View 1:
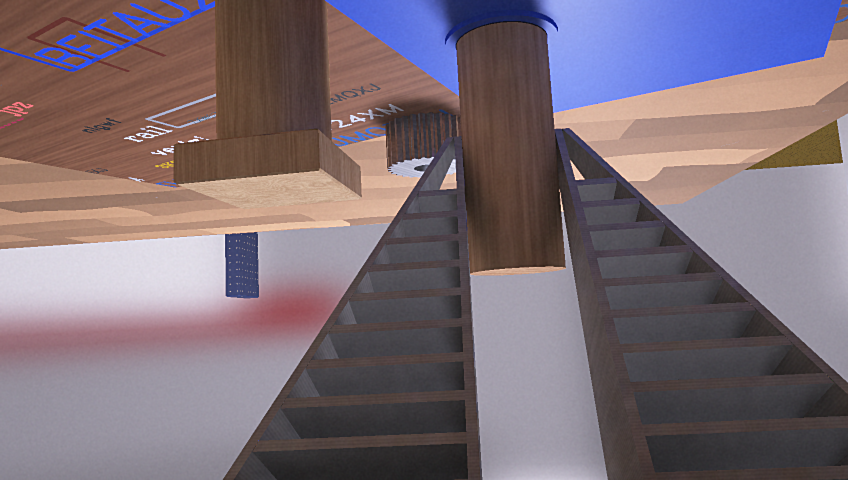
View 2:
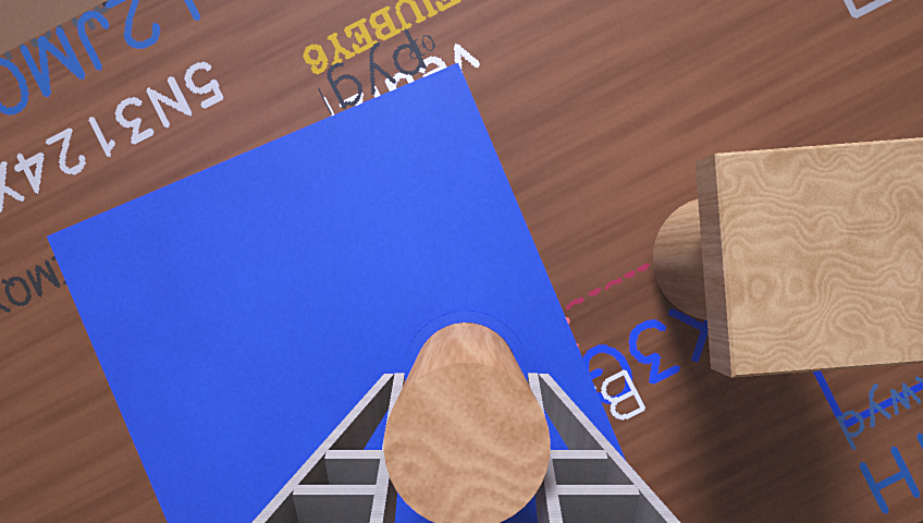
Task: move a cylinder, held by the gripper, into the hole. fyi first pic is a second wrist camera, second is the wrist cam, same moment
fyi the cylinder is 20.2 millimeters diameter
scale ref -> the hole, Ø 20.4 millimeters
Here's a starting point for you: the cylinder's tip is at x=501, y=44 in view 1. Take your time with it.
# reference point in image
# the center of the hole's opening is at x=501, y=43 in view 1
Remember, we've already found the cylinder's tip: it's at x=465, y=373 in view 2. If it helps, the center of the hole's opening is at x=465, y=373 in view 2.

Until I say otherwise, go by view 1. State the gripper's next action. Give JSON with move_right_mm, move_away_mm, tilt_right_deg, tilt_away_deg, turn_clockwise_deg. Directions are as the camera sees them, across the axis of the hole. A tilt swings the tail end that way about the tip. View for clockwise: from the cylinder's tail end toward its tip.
{"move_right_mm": 0.0, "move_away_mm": -0.1, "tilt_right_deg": 0, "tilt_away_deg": 0, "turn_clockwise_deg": 0}
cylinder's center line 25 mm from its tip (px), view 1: x=509, y=153
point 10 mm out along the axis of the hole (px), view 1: x=504, y=86
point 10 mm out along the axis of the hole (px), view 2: x=465, y=383
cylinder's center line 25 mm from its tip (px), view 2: x=466, y=400
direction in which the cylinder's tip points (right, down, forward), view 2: [0.00, 0.00, 1.00]
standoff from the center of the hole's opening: 0.2 mm
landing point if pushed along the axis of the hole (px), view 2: x=465, y=373
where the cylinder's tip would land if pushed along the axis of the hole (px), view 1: x=501, y=43
